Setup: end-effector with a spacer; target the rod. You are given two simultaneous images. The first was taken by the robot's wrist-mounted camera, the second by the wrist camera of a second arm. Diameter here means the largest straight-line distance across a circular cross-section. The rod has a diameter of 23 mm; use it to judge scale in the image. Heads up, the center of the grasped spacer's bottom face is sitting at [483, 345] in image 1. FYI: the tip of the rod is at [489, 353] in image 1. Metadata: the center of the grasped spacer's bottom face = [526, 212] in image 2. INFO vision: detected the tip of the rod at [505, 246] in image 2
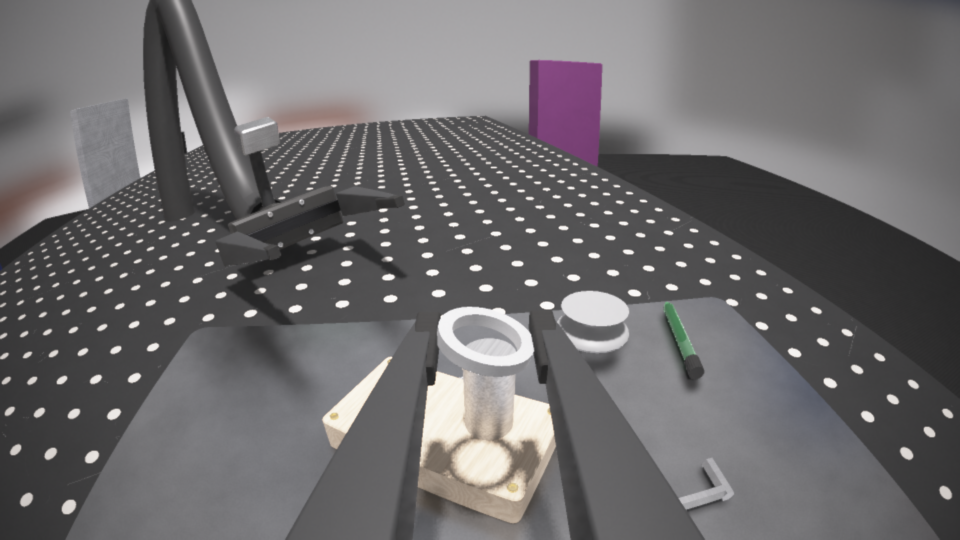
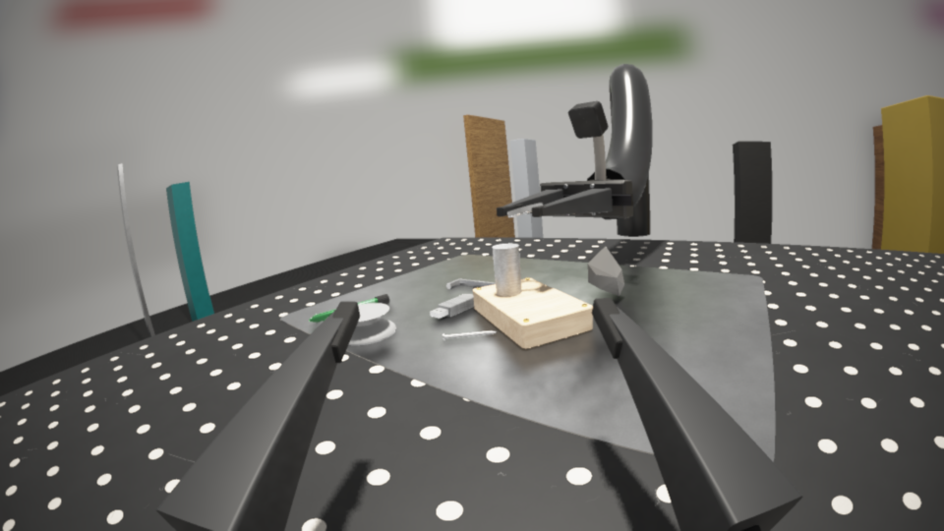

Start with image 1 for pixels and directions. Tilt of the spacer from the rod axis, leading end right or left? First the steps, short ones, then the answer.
Leading end at [483, 345]
10 mm back along its center line: [491, 321]
If it were straight, that would be at [483, 320]
The difference has a component of 7.5 px right
At about 3.07 px/mm, that's 7.5 / 3.07 = 2.4 mm
Its back end leans asin(2.4 / 10) = 14° that way, so its leading end points left
So: Left
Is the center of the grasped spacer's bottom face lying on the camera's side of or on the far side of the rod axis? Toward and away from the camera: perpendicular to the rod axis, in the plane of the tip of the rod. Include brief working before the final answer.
Image 1: leading end at [483, 345], rod at [489, 353]
Image 2: leading end at [526, 212], rod at [505, 246]
Let g be the gap along the axis, d the offset away from image 1's camera, and s the offset to the right in image 1
s ≈ -2.1 mm
In image 1 it looks 2.8 mm out along the axis: 0.8 g + 0.6 d = 2.8
In image 2 it looks 28.4 mm out along the axis: 0.98 g - 0.14 d + 0.12 s = 28.4
Solving: g = 25.1 mm, d = -28.8 mm
So: Camera's side
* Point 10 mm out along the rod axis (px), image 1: [489, 334]
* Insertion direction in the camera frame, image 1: [0.01, 0.90, 0.44]
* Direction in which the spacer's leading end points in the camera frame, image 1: [-0.23, 0.88, 0.42]
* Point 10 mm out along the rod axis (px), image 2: [504, 234]
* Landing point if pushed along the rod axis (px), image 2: [528, 240]
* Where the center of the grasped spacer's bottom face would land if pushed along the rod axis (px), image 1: [484, 400]
